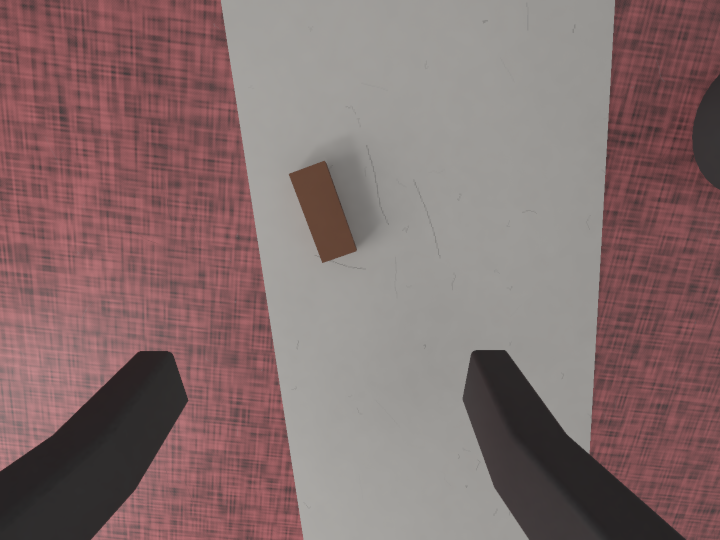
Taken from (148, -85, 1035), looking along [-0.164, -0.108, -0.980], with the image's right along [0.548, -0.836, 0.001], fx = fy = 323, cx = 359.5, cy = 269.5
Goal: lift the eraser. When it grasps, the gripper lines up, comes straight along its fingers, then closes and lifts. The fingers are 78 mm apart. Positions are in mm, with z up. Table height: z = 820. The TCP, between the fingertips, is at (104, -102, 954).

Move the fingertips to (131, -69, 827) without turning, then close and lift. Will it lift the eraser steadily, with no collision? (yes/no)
yes

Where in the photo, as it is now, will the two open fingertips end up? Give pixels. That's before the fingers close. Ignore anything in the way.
(262, 212) and (385, 212)

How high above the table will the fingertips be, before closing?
7 mm

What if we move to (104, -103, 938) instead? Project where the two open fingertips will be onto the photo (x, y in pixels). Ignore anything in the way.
(210, 353) and (453, 352)

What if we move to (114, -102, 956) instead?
(192, 351) and (488, 350)
